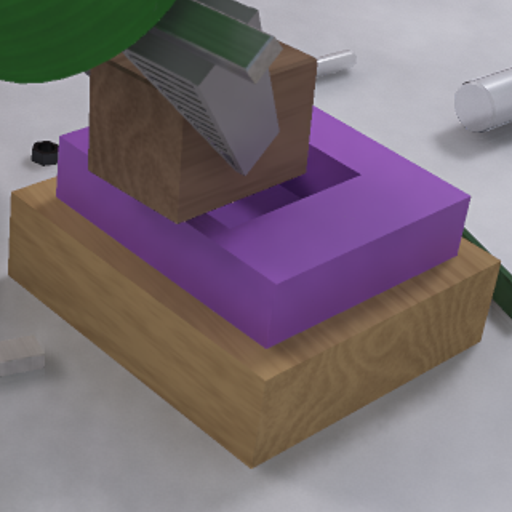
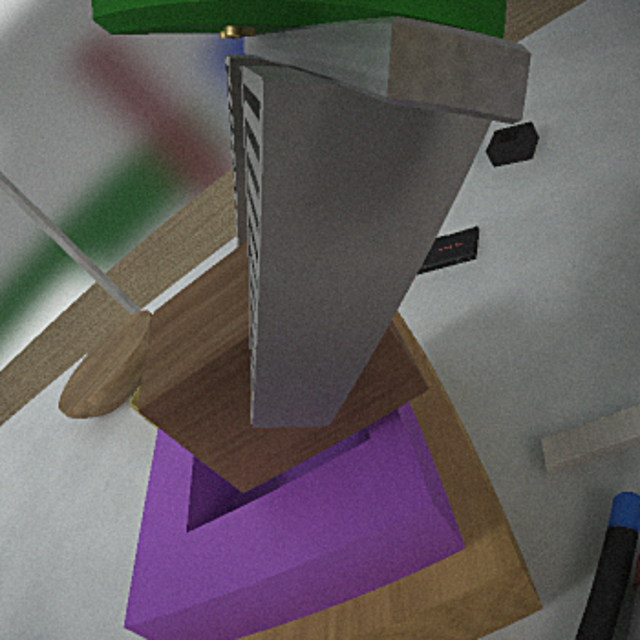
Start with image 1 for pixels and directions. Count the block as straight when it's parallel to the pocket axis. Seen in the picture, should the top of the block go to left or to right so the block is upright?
right

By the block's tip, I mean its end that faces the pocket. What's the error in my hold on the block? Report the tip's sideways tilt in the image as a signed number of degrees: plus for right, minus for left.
3°

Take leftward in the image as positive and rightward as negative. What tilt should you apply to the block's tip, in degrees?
3°

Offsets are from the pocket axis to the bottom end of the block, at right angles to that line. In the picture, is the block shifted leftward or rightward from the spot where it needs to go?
It's shifted leftward.

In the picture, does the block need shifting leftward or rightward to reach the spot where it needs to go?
It needs shifting rightward.

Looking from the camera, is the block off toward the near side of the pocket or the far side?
Near side

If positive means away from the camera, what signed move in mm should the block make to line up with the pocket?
+13.3 mm

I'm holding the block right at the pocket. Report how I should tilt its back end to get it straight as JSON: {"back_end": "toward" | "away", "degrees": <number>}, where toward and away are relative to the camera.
{"back_end": "toward", "degrees": 2}

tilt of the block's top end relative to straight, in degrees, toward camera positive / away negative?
-2°
